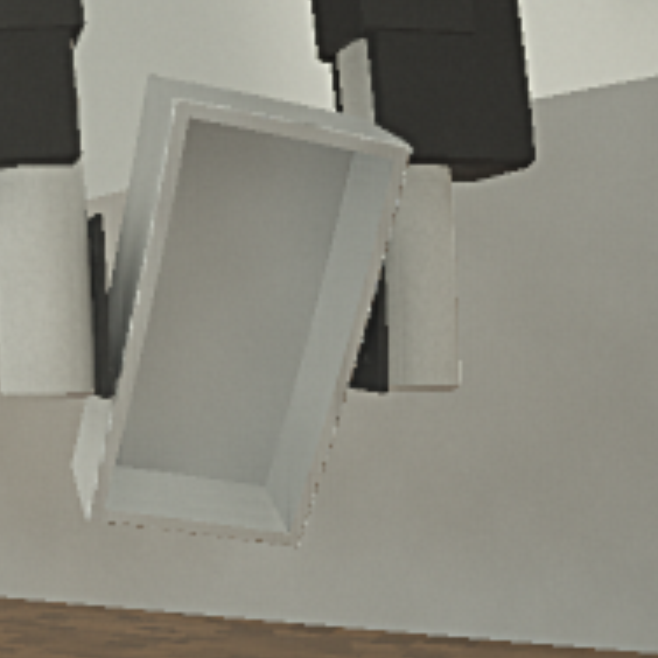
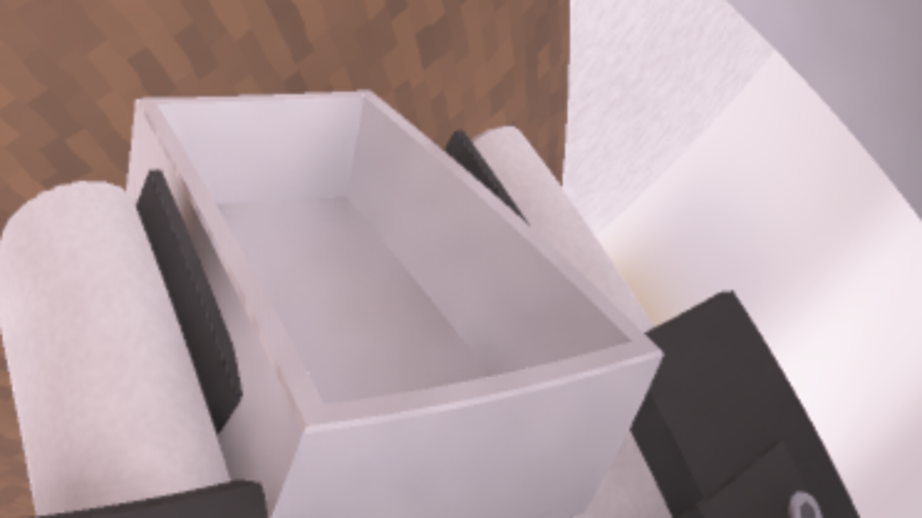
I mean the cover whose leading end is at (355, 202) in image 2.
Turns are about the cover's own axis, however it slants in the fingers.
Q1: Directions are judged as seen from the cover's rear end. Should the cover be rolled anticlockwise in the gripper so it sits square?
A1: No
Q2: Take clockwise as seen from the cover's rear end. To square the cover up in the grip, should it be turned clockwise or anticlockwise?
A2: Clockwise
